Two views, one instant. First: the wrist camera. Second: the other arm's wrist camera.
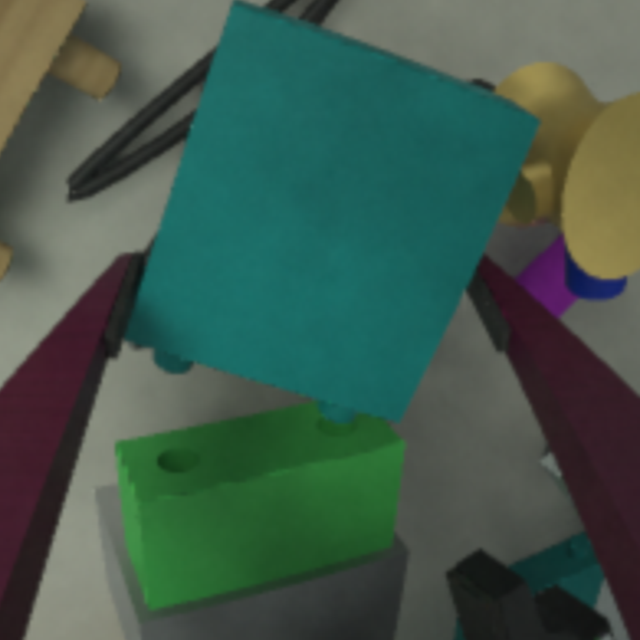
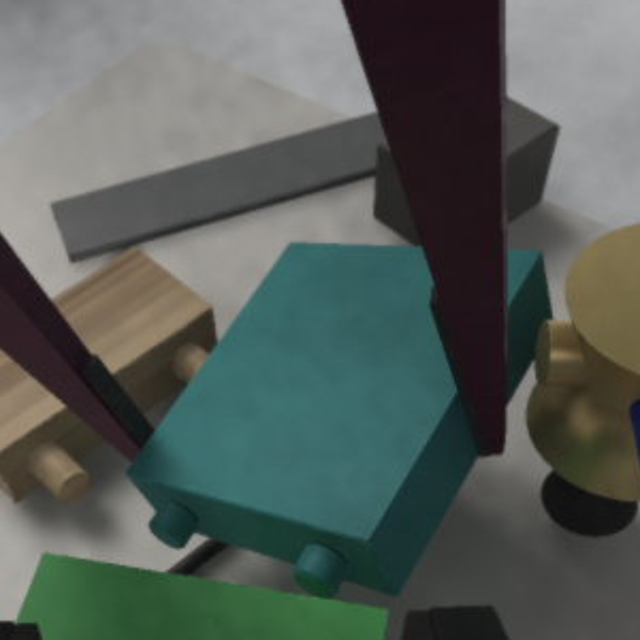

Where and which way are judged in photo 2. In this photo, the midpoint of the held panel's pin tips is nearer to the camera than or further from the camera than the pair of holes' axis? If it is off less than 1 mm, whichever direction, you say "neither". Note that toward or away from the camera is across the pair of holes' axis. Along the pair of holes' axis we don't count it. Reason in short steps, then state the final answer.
Photo 2: tip at (233, 560), pair of holes at (217, 610)
Photo 1: tip at (254, 389), pair of holes at (259, 442)
Let g be the gap along the axis, d the offset away from photo 2's camera, and s the offset to the right in photo 2
s ≈ 0.2 mm
In photo 2 it looks 9.0 mm out along the axis: 0.9 g - 0.43 d = 9.0
In photo 1 it looks 10.2 mm out along the axis: 0.81 g + 0.48 d + 0.33 s = 10.2
Solving: g = 11.1 mm, d = 2.3 mm
Answer: Further

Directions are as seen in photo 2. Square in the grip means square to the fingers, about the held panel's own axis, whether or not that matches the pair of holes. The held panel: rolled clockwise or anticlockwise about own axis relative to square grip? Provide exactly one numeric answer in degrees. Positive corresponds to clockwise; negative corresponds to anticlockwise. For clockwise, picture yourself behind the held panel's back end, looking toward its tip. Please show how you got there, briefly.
Across its tip, its midline runs from (150, 533) to (330, 593)
Square in the fingers, that would run from (151, 533) to (330, 592)
So it's rolled about 1° anticlockwise
Answer: -1

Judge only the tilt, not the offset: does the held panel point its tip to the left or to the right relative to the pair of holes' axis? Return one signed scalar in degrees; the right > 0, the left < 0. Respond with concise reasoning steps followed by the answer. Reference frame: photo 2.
Tip at (233, 560)
50 mm back along its center line: (371, 346)
If it were straight, that would be at (292, 347)
The difference has a component of 73.9 px to the right
At about 5.2 px/mm, that's 73.9 / 5.2 = 14.2 mm
Its back end leans asin(14.2 / 50) = 16° that way, so its tip points to the left
Answer: -16

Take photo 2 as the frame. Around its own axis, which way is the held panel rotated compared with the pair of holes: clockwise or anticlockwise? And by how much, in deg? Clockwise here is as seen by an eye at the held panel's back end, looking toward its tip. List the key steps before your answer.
Across its tip, its midline runs from (150, 533) to (330, 593)
Matched to the pair of holes, that would run from (135, 511) to (339, 613)
So it's rolled about 20° clockwise
Answer: 20 degrees clockwise

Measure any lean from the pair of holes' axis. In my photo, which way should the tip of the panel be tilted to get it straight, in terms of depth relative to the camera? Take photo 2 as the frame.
Toward the camera

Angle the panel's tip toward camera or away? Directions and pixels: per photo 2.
toward
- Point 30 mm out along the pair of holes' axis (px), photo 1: (259, 306)
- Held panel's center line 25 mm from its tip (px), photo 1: (299, 277)
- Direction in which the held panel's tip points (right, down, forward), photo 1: [-0.30, 0.86, 0.41]
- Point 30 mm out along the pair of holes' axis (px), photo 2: (258, 464)
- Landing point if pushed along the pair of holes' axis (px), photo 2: (217, 617)
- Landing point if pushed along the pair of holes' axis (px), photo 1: (254, 436)

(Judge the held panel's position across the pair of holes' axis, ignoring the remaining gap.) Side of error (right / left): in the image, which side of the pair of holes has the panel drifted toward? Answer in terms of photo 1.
Left

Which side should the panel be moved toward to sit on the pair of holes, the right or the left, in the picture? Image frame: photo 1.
right
